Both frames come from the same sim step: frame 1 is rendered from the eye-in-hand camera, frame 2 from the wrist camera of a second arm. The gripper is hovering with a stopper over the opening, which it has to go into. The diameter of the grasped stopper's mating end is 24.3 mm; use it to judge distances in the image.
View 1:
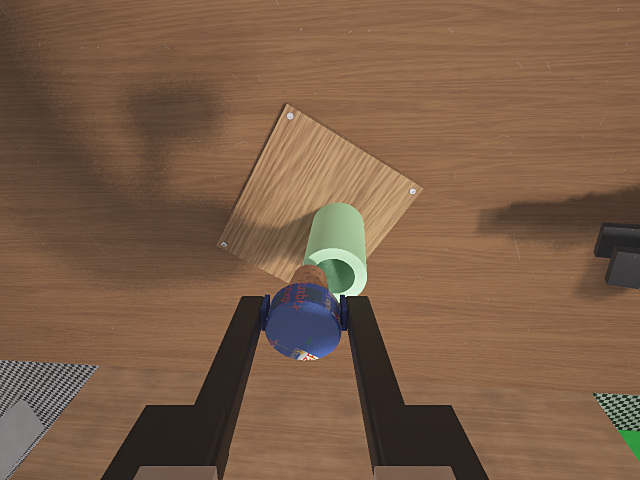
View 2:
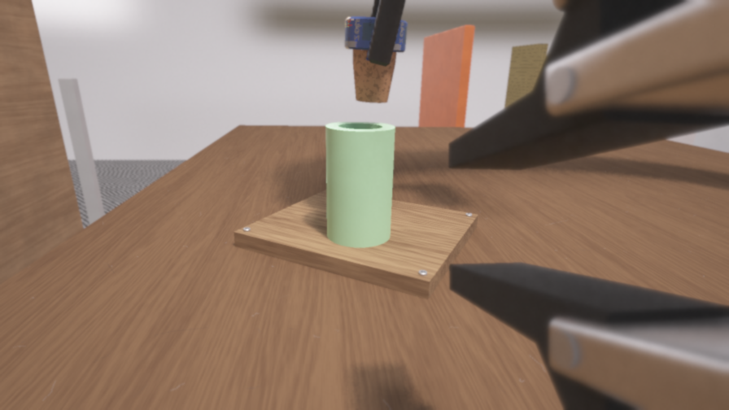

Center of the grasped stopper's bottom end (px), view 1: (309, 278)
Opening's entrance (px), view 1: (333, 276)
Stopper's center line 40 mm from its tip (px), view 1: (303, 328)
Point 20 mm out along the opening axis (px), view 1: (331, 298)
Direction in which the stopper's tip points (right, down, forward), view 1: [0.06, -0.46, 0.89]
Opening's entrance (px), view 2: (360, 126)
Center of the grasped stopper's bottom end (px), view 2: (371, 101)
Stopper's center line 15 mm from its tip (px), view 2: (373, 74)
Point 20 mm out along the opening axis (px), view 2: (361, 89)
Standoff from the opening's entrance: 13.0 mm
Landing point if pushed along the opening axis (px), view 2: (371, 123)
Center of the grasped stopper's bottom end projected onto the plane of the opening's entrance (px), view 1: (312, 265)
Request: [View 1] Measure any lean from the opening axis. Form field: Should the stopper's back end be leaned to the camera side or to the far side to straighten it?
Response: The back end should be leaned 2° to the far side.
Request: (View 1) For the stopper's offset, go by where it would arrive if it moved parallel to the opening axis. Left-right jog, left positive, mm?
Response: -13.3 mm
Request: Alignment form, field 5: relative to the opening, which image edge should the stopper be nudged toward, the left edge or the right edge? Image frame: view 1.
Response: Right edge
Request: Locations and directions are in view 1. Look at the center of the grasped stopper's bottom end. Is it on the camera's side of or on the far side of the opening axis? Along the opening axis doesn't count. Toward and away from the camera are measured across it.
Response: Camera's side
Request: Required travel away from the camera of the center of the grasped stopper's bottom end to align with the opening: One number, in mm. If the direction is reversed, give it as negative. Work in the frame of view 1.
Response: 5.5
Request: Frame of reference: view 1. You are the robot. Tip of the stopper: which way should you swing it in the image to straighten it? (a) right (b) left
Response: a
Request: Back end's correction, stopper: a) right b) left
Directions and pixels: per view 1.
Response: b
